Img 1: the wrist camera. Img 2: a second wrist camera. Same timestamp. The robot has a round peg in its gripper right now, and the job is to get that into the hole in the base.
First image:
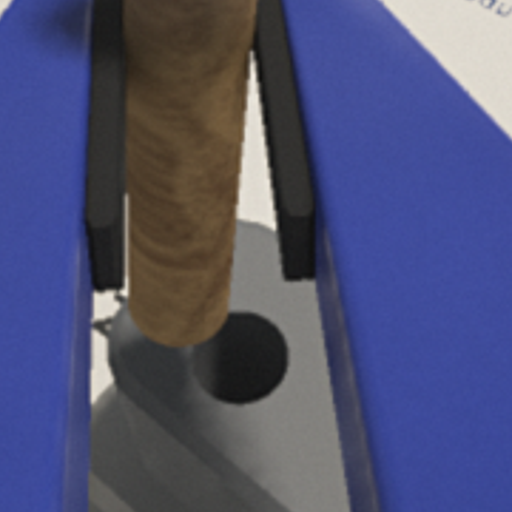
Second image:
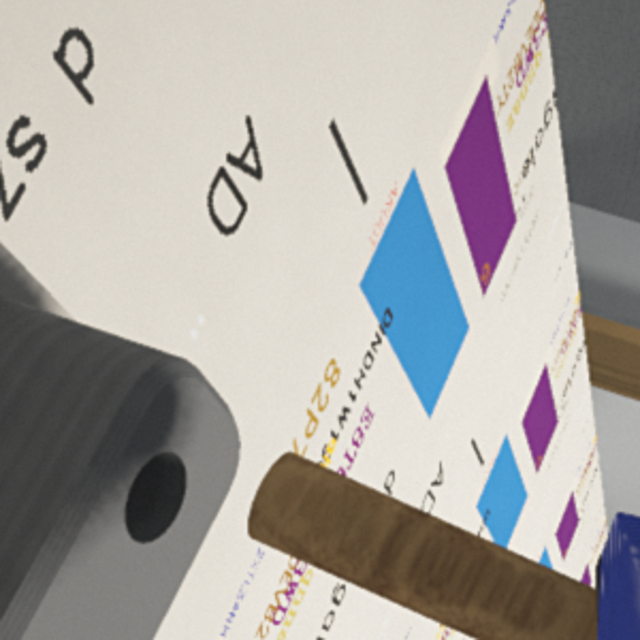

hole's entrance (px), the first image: [239, 356]
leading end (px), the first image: [178, 300]
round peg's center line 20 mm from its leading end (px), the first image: [183, 178]
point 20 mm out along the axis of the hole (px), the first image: [224, 264]
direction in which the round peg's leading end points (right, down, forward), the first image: [-0.01, 0.71, 0.71]
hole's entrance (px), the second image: [157, 498]
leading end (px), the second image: [273, 495]
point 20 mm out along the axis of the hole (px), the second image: [325, 559]
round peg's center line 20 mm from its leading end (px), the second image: [450, 575]
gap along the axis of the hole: 13 mm
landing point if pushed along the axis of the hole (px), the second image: [159, 455]
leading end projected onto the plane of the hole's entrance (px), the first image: [191, 359]

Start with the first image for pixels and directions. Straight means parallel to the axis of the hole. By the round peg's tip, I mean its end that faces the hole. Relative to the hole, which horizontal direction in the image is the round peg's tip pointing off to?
Left

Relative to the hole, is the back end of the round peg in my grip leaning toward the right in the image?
Yes

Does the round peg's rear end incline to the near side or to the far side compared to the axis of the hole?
far side

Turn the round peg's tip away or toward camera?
away

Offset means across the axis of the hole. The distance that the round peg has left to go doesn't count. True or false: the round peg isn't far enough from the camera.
False

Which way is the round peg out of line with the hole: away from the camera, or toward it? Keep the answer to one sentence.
It is out of line away from the camera.

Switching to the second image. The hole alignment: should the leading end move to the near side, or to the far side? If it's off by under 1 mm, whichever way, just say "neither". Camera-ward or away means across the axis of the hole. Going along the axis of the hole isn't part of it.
far side

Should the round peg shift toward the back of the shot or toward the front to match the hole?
Toward the back
